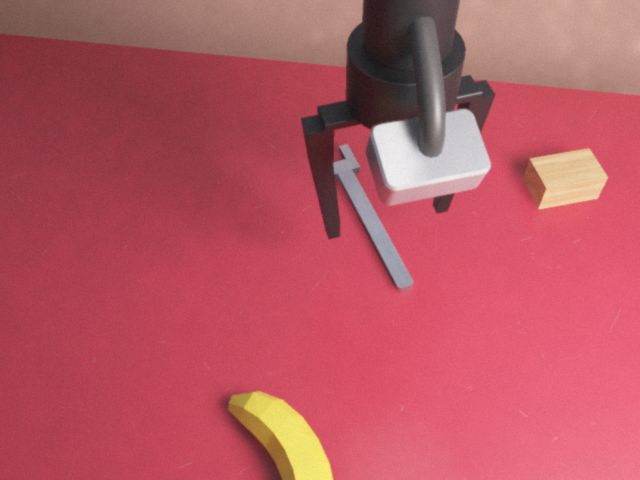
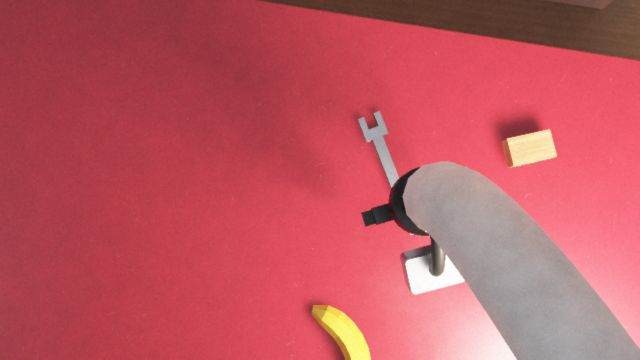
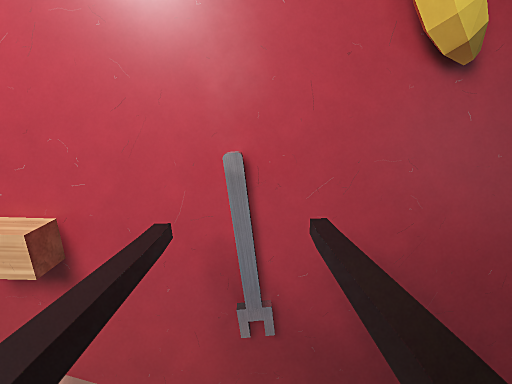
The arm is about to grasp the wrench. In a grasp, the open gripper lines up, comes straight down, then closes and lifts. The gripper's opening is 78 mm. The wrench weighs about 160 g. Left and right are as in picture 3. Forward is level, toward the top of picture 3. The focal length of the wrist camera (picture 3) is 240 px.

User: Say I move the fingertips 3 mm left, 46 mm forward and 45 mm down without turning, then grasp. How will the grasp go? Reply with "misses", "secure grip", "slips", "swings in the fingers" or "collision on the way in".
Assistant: misses

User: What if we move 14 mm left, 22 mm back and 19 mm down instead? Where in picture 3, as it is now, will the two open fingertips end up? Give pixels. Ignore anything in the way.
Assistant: [164, 248] and [280, 244]

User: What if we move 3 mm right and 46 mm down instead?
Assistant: [196, 202] and [300, 199]

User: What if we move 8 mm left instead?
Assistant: [158, 230] and [296, 226]
